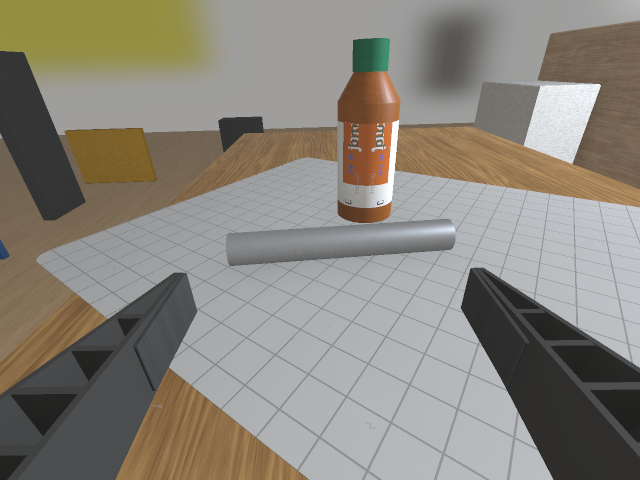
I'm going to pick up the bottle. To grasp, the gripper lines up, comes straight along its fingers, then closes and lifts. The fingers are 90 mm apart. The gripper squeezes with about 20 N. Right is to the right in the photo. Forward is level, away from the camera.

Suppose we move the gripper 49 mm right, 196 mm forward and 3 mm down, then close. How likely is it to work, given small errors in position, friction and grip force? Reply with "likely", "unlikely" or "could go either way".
likely
